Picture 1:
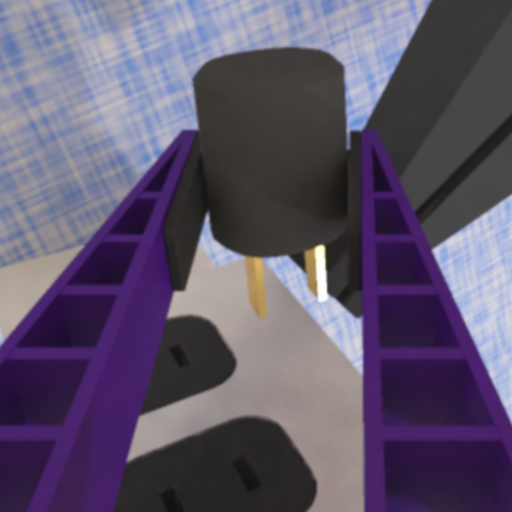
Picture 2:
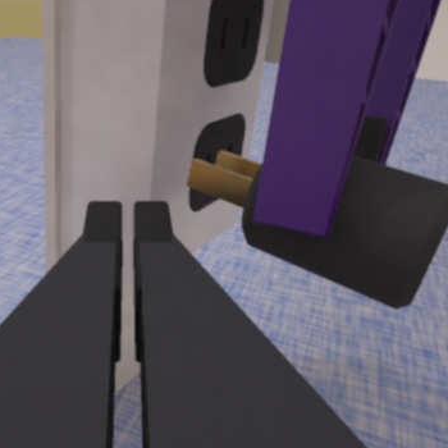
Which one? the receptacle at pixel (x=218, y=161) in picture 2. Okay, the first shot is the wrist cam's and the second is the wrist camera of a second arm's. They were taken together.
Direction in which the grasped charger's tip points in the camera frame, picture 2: [-0.78, -0.37, 0.50]
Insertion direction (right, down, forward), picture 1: [0.01, 0.89, 0.45]
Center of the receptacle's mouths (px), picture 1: [149, 365]
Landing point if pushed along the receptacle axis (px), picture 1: [290, 339]
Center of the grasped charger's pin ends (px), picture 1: [288, 302]
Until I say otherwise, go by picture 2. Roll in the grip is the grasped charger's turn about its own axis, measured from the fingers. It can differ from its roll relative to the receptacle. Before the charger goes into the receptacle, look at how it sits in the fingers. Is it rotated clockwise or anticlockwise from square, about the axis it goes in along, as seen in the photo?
It's rotated anticlockwise from square.
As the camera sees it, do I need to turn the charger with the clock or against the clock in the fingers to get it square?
with
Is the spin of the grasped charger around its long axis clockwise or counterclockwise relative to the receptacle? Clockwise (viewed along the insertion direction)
Clockwise
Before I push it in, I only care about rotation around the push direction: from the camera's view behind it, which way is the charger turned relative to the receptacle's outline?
Clockwise
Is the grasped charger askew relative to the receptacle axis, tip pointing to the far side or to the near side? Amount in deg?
1° to the near side
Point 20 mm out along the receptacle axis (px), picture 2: [285, 178]
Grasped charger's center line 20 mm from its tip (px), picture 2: [283, 196]
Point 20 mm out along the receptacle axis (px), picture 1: [134, 282]
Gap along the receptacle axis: 9.4 mm
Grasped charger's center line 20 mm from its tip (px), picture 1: [280, 213]
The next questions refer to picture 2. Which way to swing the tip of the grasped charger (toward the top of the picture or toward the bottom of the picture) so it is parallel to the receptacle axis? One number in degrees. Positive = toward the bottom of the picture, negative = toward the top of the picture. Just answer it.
5
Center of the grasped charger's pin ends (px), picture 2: [203, 166]
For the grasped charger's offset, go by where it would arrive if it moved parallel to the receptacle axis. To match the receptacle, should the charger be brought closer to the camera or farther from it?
Farther
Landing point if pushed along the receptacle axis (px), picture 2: [169, 157]
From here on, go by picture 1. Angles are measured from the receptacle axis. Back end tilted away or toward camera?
away
